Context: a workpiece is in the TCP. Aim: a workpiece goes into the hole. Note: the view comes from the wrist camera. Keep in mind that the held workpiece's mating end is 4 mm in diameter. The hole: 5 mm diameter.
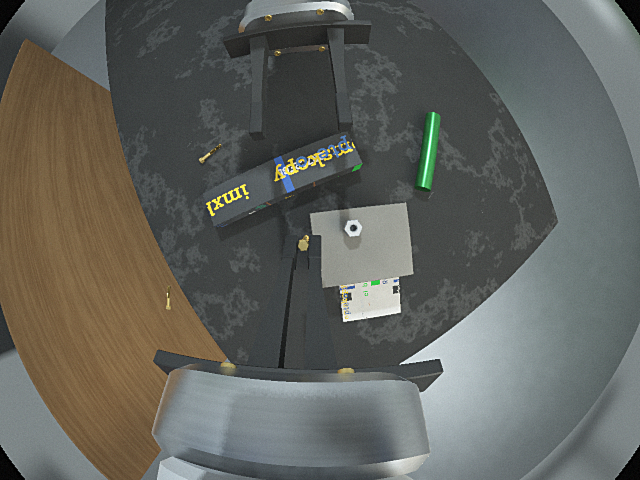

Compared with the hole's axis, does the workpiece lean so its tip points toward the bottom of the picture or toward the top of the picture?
Up
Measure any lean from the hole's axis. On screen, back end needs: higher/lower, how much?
Higher, 7.3°
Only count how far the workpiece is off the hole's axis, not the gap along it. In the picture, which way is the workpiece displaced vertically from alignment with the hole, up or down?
Down
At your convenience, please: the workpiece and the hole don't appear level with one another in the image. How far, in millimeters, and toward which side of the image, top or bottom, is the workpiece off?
Toward the bottom, 6.9 mm
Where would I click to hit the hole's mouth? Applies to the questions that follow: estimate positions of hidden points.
[353, 228]
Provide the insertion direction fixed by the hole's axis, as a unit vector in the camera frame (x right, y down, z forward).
[0.00, -0.04, 1.00]
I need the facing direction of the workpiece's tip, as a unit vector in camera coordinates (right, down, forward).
[0.00, -0.16, 0.99]
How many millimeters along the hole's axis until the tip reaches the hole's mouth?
Can't tell exactly when looking along the axis: probably 0 to 13 mm. A look from the side would settle it.
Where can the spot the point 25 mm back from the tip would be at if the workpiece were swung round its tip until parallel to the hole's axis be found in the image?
[303, 238]
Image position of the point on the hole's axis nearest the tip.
[353, 228]
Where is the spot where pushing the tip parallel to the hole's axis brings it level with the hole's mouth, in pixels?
[306, 237]
